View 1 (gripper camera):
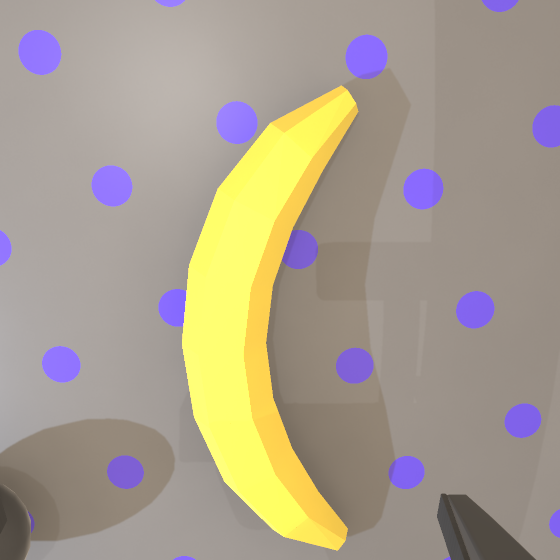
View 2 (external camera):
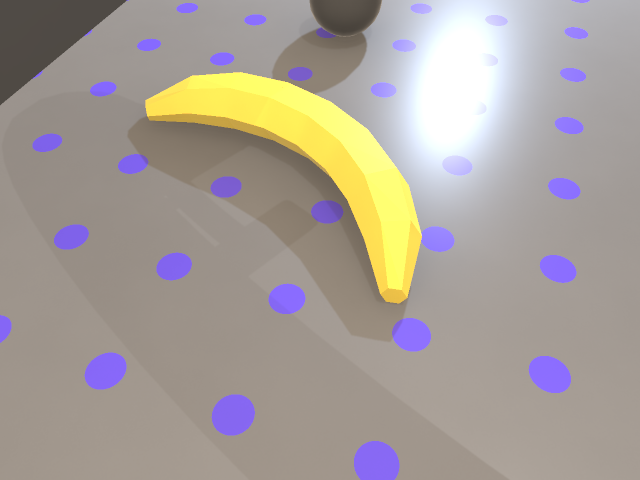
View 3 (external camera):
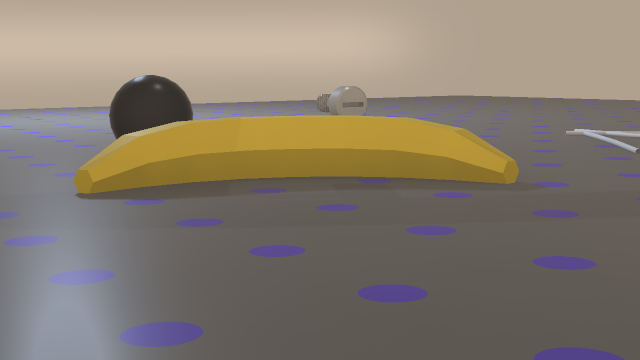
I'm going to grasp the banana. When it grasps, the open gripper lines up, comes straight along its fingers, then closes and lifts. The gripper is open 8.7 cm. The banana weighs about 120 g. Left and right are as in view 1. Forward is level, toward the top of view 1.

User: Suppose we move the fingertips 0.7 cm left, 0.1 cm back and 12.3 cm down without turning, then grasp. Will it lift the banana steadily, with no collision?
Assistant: Yes
